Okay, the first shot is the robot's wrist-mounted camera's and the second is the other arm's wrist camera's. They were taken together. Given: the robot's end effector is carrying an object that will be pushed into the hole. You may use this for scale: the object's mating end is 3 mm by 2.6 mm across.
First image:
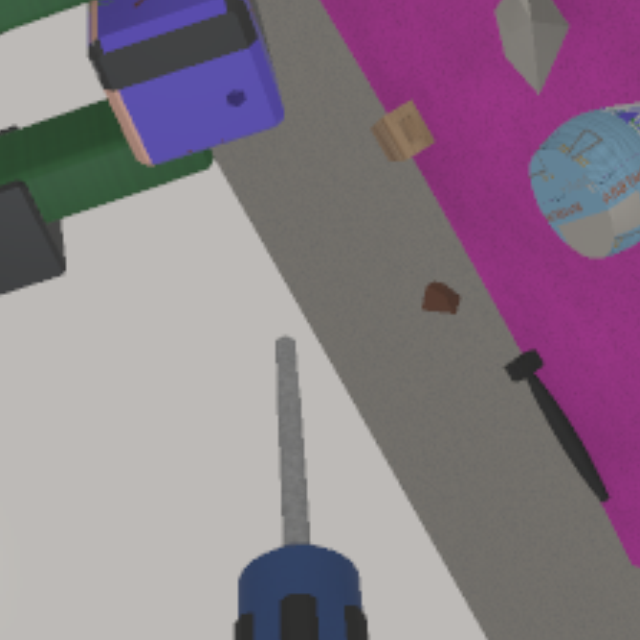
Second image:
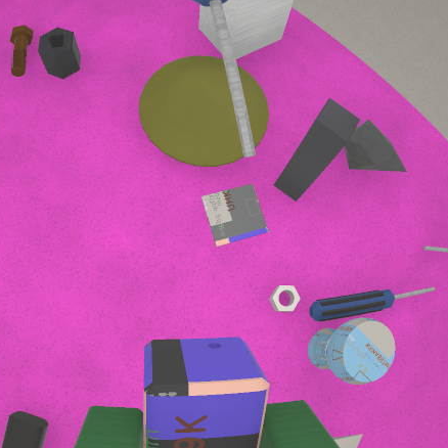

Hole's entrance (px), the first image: (236, 98)
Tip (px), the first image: (285, 343)
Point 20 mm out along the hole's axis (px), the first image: (250, 174)
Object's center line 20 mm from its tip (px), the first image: (291, 443)
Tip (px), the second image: (249, 156)
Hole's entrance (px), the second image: (214, 345)
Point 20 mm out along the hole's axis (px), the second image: (218, 272)
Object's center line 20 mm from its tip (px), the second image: (233, 74)
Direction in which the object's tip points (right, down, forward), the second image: [0.20, 0.98, 0.07]
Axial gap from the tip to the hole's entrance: 48 mm
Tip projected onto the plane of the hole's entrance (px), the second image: (241, 344)
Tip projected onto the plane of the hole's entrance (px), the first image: (246, 130)
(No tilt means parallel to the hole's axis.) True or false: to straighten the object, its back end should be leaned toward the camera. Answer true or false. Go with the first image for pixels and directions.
false
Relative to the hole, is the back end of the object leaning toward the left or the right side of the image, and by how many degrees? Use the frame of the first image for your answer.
Toward the left side, 4 degrees
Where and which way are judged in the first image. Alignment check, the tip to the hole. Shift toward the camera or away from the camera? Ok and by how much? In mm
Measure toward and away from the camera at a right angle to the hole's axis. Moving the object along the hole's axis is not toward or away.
7 mm toward
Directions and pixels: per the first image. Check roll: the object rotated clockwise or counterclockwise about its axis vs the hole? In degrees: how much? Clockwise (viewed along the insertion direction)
Unclear from this view: probably between 49 degrees clockwise and 12 degrees clockwise. I'd look again from closer, or from another side.
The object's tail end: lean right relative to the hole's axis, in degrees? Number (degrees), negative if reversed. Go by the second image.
-10
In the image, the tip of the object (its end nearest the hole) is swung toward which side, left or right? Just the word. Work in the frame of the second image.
right
